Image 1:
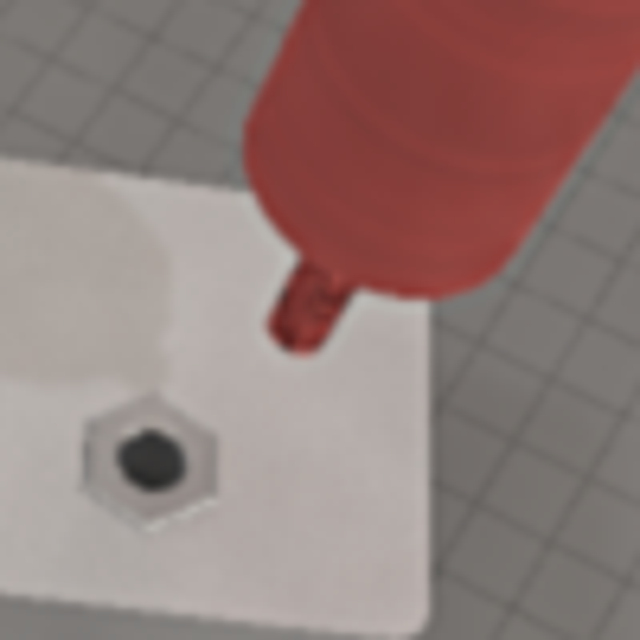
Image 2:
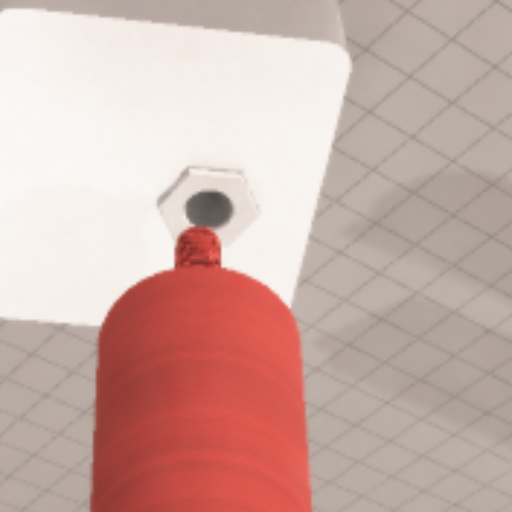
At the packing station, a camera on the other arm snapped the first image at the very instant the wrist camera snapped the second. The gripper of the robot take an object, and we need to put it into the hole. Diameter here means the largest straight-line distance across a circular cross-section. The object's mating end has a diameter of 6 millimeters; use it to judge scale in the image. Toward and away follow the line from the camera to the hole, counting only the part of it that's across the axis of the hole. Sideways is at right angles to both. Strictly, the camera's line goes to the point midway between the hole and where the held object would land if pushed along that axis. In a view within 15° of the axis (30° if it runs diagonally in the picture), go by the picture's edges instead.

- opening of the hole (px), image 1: [152, 459]
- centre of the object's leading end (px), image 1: [295, 330]
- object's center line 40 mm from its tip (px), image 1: [467, 33]
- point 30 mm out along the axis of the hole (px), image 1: [212, 301]
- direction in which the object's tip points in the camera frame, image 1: [-0.24, 0.44, 0.86]
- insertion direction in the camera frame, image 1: [-0.16, 0.40, 0.90]
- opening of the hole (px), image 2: [208, 211]
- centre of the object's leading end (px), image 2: [198, 244]
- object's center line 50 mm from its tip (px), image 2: [200, 500]
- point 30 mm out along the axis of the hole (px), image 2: [222, 350]
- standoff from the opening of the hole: 20 mm
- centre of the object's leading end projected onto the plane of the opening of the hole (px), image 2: [190, 154]
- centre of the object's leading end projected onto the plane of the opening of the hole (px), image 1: [247, 433]
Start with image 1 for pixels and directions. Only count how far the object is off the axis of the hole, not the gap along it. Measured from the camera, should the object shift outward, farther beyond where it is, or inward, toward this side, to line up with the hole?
Inward
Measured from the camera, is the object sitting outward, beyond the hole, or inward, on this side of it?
Outward
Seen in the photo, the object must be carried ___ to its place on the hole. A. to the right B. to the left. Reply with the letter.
B
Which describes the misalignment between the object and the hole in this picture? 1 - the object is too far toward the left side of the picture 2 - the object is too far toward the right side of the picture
2
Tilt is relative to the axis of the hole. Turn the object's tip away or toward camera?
away
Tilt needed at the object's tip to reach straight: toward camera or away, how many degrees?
Away, 5°
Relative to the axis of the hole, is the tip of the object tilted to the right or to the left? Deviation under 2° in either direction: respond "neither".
left
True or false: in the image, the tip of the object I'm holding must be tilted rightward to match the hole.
True
